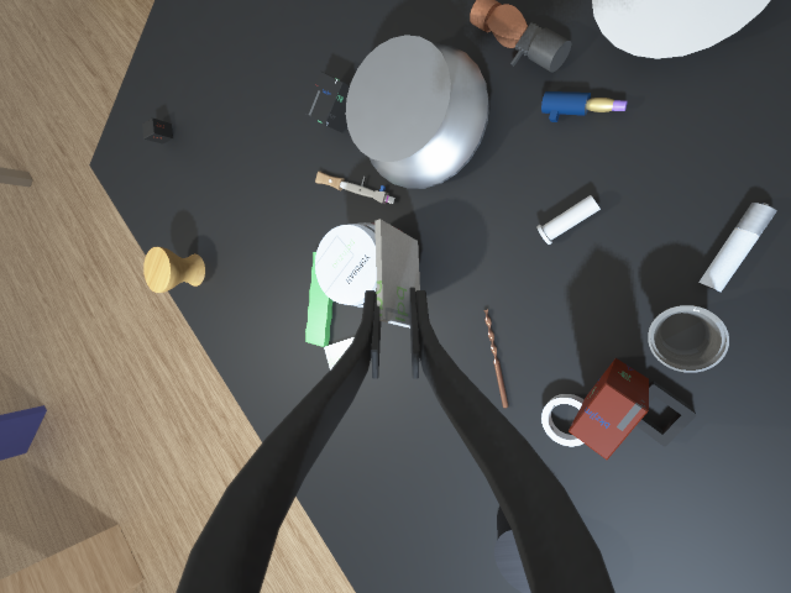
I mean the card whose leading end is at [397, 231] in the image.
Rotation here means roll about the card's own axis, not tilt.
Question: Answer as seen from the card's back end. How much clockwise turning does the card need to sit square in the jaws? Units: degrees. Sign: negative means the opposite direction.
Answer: +32
